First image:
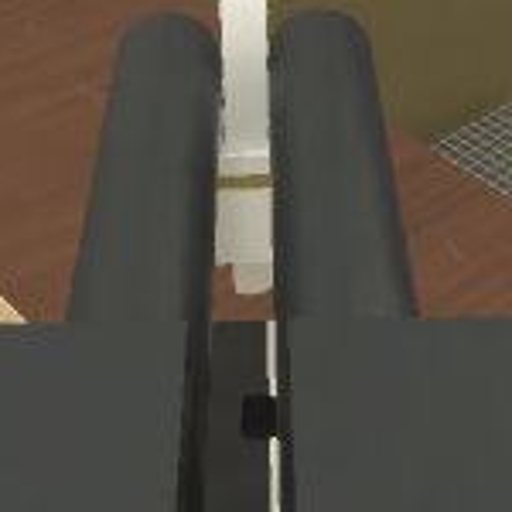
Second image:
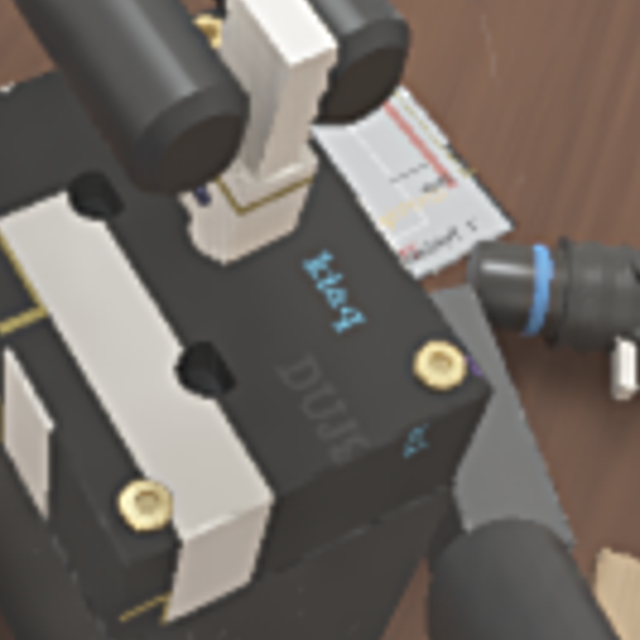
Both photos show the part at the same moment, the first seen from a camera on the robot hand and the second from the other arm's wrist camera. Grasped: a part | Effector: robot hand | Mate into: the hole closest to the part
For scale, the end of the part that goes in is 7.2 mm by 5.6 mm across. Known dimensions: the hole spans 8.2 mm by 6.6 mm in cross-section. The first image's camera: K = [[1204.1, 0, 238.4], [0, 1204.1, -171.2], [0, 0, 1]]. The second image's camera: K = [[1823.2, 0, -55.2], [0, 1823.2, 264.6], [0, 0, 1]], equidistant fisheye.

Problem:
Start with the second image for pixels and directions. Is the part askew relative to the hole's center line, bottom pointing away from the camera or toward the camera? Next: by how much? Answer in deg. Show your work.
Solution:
Bottom at [221, 231]
30 mm back along its center line: [264, 86]
If it were straight, that would be at [248, 63]
The difference has a component of 18.8 px toward the camera
At about 7.83 px/mm, that's 18.8 / 7.83 = 2.4 mm
Its rear end leans asin(2.4 / 30) = 5° that way, so its bottom points away from the camera
Answer: away, 5 deg

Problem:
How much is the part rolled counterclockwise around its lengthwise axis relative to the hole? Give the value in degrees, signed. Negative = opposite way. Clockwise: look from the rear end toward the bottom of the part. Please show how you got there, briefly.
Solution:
Across its bottom, its midline runs from [205, 207] to [238, 256]
Matched to the hole, that would run from [206, 206] to [237, 257]
So it's rolled about 2° counterclockwise
Answer: 2

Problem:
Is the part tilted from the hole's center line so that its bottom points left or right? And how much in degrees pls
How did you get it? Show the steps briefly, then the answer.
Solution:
Bottom at [221, 231]
30 mm back along its center line: [264, 86]
If it were straight, that would be at [248, 63]
The difference has a component of 19.6 px right
At about 10.11 px/mm, that's 19.6 / 10.11 = 1.9 mm
Its rear end leans asin(1.9 / 30) = 4° that way, so its bottom points left
Answer: left, 4 deg

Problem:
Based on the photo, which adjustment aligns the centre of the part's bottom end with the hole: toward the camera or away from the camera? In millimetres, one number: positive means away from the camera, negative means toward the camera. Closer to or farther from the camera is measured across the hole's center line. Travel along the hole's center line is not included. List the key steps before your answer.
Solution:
The second image: bottom at [221, 231], hole at [206, 369]
The first image: bottom at [250, 278], hole at [259, 416]
Let g be the gap along the axis, d the offset away from the second image's camera, and s the offset to the right in the second image
s ≈ -1.0 mm
In the second image it looks 15.5 mm out along the axis: 0.5 g + 0.87 d = 15.5
In the first image it looks 16.3 mm out along the axis: 0.69 g - 0.57 d + 0.46 s = 16.3
Solving: g = 26.5 mm, d = 2.6 mm
Answer: -2.6
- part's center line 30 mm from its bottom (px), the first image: [244, 68]
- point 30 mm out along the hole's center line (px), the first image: [255, 243]
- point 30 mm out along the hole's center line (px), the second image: [230, 235]
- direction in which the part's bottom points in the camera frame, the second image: [-0.01, 0.46, 0.89]
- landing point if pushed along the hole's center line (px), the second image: [201, 350]
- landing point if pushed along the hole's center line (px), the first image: [254, 432]
